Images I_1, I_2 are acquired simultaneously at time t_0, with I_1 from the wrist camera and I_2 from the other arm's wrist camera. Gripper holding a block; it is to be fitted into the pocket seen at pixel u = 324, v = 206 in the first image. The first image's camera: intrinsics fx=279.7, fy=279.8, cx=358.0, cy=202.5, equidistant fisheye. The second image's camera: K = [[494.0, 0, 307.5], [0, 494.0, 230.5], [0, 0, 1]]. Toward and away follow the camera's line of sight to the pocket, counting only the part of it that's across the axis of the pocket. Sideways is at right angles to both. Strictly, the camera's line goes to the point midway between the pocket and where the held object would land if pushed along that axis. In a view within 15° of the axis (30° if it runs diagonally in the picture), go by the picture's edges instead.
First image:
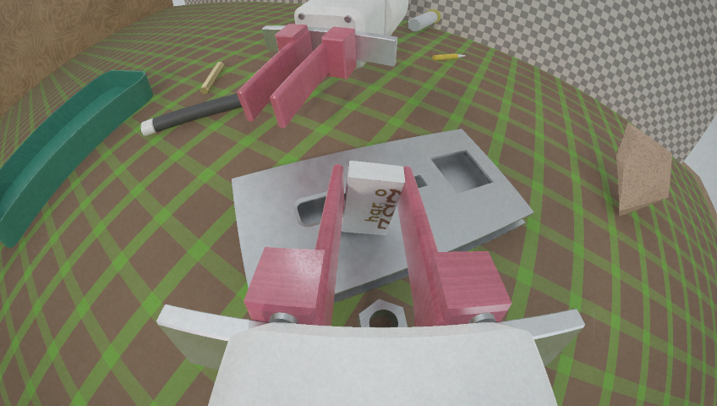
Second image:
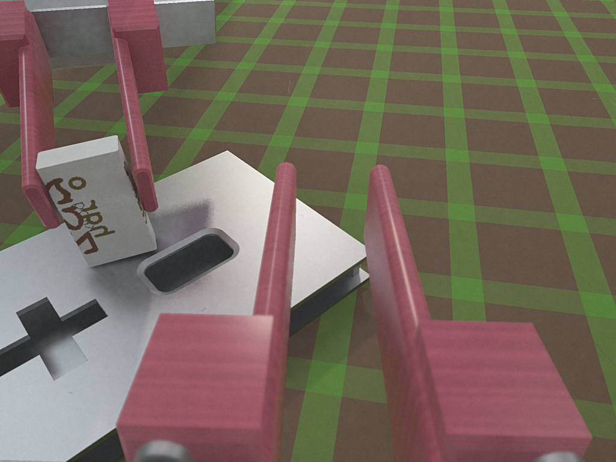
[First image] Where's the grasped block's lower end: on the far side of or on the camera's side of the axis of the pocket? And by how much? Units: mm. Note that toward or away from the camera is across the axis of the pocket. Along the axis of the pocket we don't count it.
camera's side, 11.4 mm
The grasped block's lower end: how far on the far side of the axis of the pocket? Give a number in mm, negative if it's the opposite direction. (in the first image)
-11.4
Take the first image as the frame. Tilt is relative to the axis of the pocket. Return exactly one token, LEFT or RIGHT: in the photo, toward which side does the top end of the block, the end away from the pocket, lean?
RIGHT
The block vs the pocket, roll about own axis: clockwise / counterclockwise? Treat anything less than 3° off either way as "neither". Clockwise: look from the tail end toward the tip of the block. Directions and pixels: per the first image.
clockwise
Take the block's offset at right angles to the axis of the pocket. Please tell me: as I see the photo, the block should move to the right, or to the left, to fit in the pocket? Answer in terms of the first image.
To the left
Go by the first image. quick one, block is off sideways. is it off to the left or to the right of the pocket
to the right
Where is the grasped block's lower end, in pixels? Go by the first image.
[363, 225]
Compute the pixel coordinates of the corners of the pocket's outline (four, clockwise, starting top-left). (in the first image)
[295, 202], [345, 189], [355, 210], [302, 225]
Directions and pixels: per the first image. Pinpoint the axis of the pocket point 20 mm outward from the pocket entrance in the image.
[323, 179]
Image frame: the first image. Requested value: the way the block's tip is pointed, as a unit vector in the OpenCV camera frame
[-0.12, 0.61, 0.78]
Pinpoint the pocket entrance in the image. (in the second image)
[189, 259]
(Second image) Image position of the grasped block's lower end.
[122, 249]
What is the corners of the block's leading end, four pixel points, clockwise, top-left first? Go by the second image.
[88, 249], [154, 232], [157, 249], [88, 267]
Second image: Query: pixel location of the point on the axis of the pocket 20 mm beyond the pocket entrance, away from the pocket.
[177, 210]
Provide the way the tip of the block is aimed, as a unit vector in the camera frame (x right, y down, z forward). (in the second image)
[0.07, 0.74, 0.67]
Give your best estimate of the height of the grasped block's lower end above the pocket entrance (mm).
0.8 mm
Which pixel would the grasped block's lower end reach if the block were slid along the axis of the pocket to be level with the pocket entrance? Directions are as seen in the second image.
[123, 251]
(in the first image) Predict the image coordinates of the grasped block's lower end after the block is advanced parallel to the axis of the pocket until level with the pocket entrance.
[363, 226]
